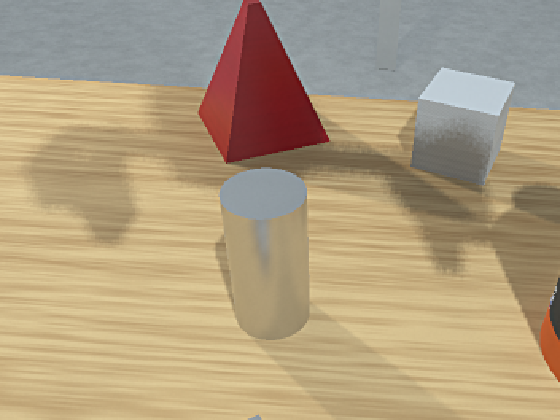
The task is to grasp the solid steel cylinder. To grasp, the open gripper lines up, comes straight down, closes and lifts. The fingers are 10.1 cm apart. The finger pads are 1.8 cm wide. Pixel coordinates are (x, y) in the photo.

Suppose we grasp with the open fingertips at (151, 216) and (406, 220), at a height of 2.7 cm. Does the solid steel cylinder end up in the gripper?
No.
